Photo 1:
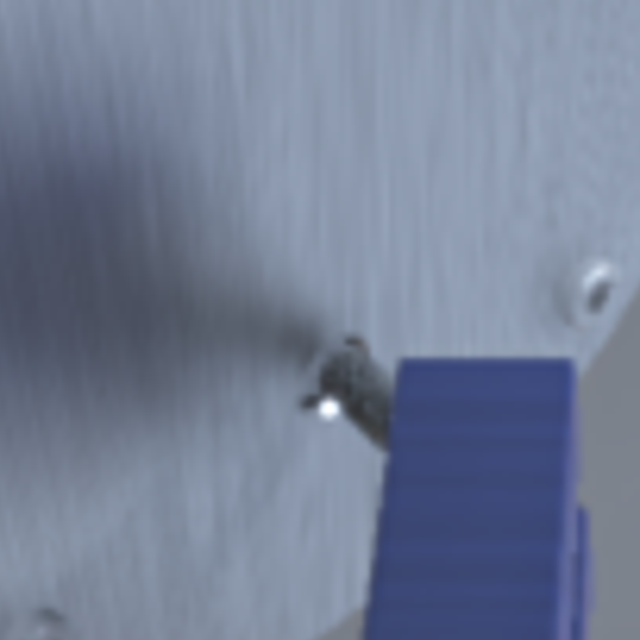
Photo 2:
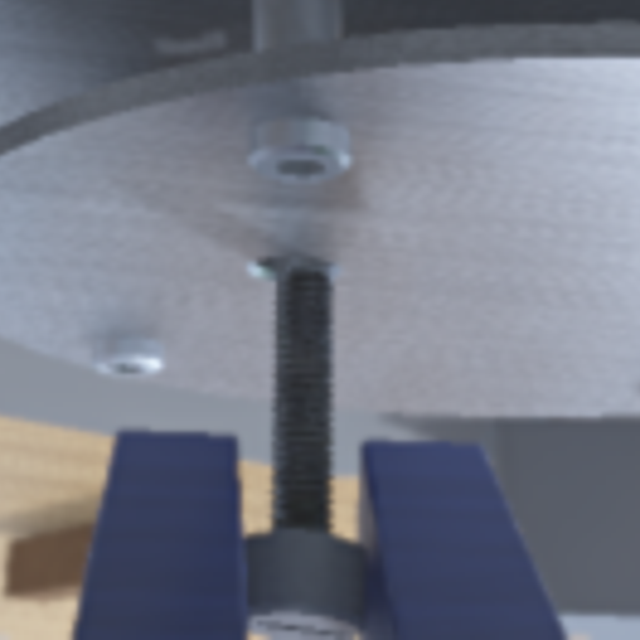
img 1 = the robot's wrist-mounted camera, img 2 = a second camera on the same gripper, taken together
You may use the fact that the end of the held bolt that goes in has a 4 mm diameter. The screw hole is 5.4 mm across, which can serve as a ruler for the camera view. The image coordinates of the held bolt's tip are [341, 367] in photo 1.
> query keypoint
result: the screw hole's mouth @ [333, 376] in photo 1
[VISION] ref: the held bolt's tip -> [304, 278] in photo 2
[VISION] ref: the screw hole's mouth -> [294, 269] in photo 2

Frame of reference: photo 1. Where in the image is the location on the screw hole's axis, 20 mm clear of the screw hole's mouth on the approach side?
[553, 543]
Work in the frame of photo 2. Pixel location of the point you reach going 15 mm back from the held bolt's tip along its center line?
[301, 542]
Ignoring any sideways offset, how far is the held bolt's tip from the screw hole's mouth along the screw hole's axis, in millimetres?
0.4 mm
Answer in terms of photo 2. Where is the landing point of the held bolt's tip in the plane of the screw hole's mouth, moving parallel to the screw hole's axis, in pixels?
[304, 272]
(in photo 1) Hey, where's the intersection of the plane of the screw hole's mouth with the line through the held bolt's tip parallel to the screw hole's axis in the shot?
[337, 365]
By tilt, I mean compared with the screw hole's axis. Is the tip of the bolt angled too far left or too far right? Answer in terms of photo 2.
Too far right
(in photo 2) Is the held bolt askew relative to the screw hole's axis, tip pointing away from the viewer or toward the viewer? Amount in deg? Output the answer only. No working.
Away, 7 deg
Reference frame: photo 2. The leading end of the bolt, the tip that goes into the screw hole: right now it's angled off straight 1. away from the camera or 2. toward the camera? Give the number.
1
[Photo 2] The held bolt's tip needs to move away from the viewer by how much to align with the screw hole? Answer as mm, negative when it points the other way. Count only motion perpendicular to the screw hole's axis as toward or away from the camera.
-0.5
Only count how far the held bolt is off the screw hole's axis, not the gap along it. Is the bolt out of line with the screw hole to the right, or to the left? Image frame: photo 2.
right
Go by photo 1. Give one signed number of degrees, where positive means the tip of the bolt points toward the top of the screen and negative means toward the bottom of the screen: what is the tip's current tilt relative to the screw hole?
7
